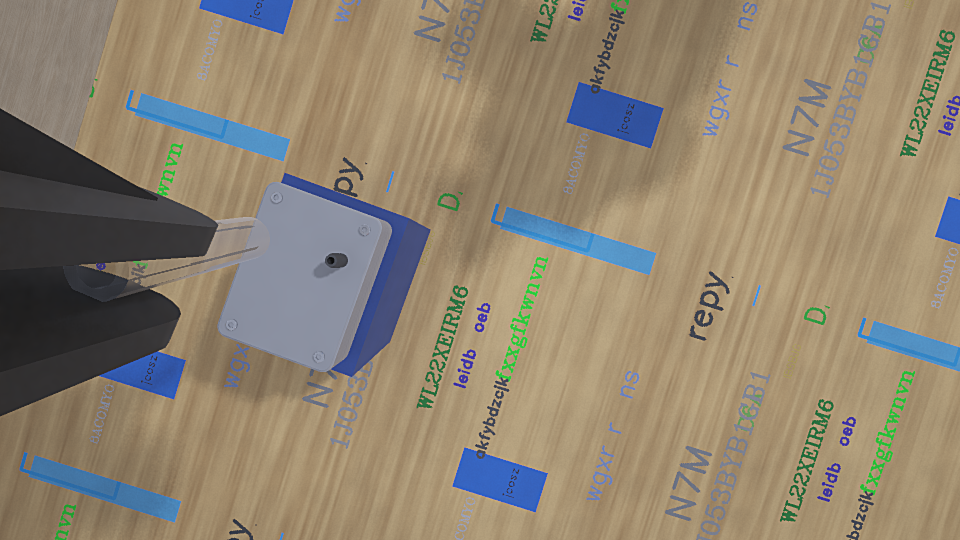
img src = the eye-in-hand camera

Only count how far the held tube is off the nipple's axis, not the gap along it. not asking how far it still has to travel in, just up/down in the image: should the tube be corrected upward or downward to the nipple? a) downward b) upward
a
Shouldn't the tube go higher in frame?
No
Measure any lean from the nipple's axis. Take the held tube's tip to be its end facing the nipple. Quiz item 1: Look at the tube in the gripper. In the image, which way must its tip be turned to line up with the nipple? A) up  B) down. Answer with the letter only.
B
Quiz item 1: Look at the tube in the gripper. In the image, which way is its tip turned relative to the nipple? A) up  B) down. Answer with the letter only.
A
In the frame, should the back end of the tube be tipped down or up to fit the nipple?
up
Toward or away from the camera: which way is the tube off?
Away from the camera
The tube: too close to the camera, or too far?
Too far
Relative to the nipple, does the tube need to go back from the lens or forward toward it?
Forward toward the lens, 1.0 mm.
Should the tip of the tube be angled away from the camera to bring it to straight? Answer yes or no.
yes
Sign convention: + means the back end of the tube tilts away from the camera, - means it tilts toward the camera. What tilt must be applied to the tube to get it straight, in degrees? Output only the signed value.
-1.8
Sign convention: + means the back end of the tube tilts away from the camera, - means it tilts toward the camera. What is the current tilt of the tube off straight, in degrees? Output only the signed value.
+1.8
